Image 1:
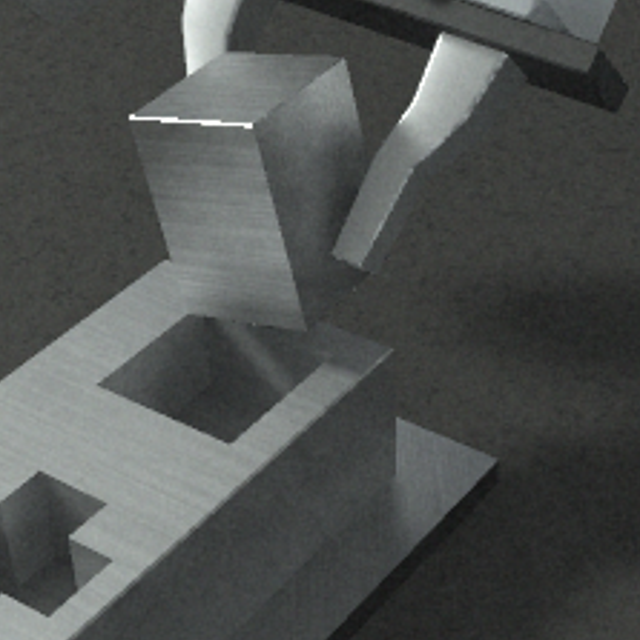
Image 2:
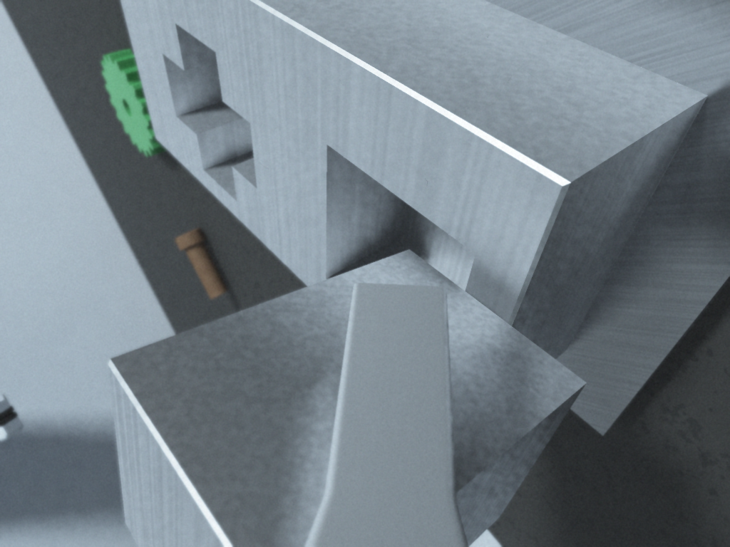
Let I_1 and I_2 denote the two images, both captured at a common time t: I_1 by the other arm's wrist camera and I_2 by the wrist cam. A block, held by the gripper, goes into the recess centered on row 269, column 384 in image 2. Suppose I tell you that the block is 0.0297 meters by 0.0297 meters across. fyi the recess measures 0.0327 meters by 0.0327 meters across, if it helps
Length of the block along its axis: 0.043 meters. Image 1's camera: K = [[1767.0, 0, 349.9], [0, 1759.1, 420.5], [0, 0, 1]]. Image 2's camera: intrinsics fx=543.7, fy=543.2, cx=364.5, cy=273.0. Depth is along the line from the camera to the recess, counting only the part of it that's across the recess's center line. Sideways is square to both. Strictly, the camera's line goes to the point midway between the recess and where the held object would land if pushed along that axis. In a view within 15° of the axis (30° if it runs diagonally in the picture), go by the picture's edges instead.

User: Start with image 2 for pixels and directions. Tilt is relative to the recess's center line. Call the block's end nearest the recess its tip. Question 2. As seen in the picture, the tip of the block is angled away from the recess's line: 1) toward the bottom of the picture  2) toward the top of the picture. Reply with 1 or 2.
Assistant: 1
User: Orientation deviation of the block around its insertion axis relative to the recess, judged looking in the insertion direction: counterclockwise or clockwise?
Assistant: counterclockwise
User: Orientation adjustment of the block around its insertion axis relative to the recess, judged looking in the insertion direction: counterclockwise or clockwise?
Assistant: clockwise
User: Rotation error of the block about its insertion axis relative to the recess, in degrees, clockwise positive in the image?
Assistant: -2
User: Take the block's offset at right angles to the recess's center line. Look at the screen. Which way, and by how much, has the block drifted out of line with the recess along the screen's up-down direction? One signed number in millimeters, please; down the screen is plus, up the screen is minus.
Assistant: +21.3 mm
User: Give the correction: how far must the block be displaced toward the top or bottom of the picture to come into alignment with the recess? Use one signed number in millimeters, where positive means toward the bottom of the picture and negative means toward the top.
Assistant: -21.3 mm
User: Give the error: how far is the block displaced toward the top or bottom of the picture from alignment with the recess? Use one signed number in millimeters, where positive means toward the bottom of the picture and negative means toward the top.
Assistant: +21.3 mm
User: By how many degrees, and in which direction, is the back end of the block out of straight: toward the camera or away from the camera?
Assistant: 11°, toward the camera
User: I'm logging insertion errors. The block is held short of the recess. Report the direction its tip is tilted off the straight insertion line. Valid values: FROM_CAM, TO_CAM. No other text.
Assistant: FROM_CAM
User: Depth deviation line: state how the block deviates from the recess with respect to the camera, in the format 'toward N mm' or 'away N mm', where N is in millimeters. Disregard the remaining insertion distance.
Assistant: toward 9.1 mm
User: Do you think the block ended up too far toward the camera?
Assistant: Yes
